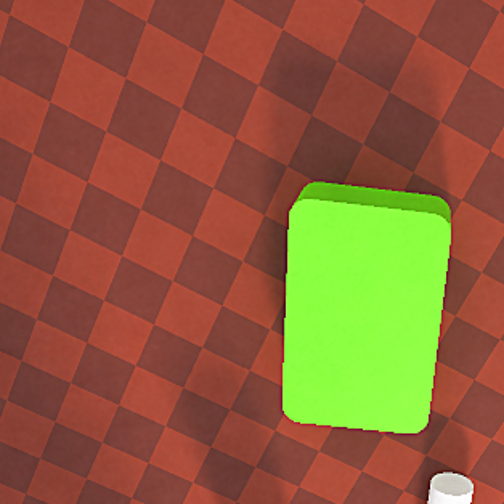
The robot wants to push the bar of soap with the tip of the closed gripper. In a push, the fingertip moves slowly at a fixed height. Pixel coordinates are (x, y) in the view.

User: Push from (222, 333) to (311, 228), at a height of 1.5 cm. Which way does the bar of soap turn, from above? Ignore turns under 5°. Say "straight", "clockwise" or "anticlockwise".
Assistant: clockwise
